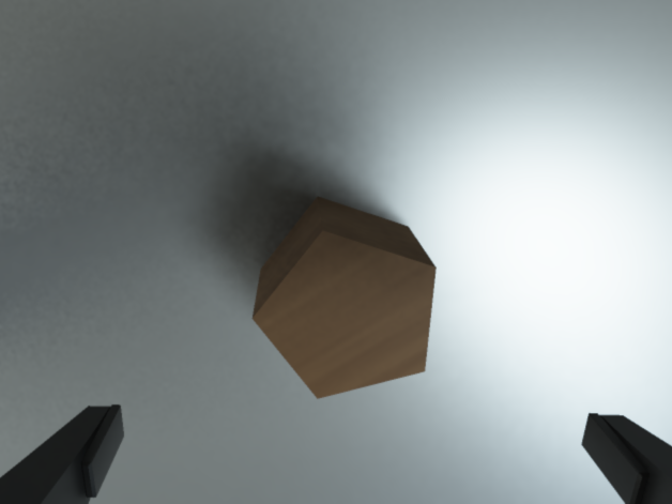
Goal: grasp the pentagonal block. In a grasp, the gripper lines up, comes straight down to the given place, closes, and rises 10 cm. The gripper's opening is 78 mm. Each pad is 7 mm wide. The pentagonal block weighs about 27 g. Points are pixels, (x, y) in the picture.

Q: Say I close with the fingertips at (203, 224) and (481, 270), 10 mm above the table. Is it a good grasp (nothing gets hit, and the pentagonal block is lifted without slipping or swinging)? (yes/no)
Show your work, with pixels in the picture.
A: Way in: clear.
The fingers overlap it by 22 mm from their tips.
Width at the pads: 35 mm
Once gripped, the pads press on it about 20° from head-on.
Weight: about 27 g
Center of mass: (344, 292), 11 mm horizontally from the middle of where it's gripped
The pads can hold that.
Answer: yes
